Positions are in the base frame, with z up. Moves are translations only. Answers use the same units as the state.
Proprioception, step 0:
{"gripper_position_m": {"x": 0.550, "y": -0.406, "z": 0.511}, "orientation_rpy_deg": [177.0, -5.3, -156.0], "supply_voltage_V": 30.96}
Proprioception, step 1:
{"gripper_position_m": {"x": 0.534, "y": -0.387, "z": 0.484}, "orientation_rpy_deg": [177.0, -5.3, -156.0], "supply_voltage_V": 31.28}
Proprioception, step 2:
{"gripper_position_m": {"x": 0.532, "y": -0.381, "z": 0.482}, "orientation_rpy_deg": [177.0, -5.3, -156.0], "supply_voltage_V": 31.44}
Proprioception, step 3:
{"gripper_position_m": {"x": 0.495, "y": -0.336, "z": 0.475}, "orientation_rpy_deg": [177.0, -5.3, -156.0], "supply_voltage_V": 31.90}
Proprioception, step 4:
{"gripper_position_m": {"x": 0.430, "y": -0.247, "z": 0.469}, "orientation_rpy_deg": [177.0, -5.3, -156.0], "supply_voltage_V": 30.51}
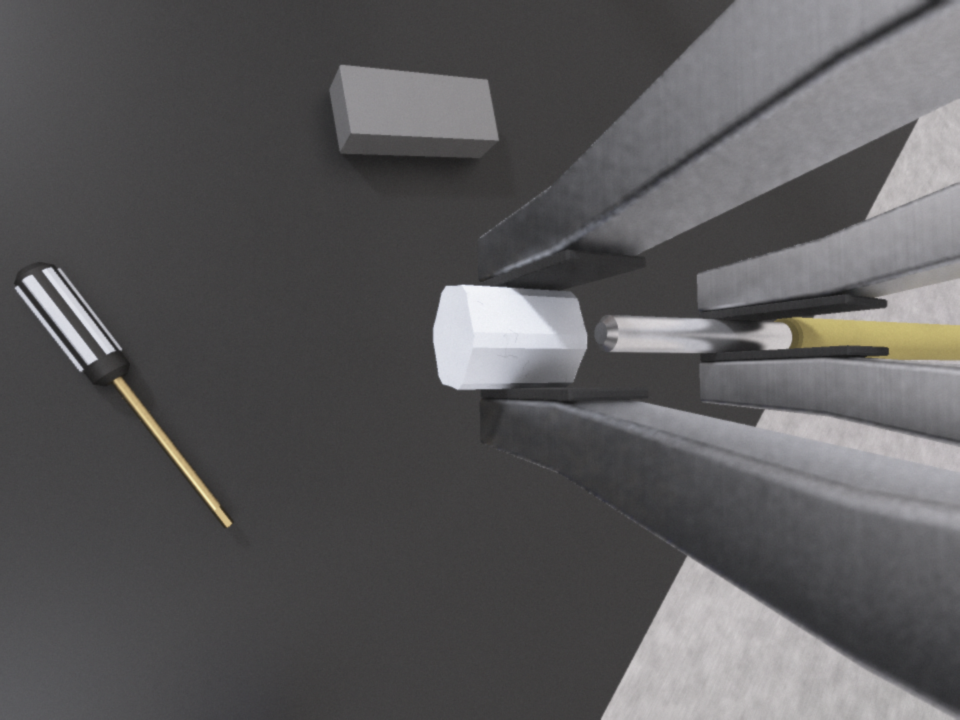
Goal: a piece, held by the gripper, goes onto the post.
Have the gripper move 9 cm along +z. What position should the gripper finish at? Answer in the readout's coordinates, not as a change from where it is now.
{"x": 0.430, "y": -0.247, "z": 0.559}
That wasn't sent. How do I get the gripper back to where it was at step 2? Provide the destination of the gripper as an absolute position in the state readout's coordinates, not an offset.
{"x": 0.532, "y": -0.381, "z": 0.482}
